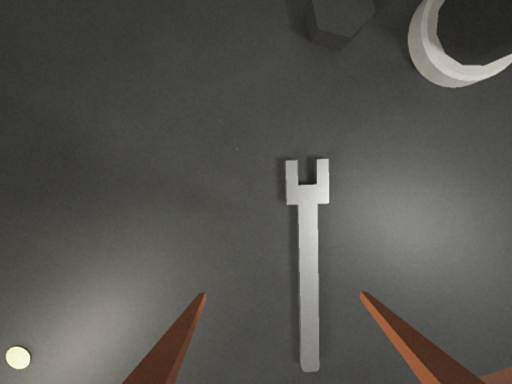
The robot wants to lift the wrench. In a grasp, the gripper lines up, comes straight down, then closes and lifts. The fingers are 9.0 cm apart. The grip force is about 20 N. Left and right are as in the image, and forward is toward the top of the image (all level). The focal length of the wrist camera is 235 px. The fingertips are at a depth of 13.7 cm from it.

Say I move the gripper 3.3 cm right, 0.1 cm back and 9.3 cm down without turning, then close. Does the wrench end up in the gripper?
Yes

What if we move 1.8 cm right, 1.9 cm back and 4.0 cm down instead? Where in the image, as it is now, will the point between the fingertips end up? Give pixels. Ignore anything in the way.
(301, 289)

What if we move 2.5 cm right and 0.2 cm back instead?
(324, 299)

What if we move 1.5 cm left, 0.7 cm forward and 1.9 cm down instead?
(257, 269)
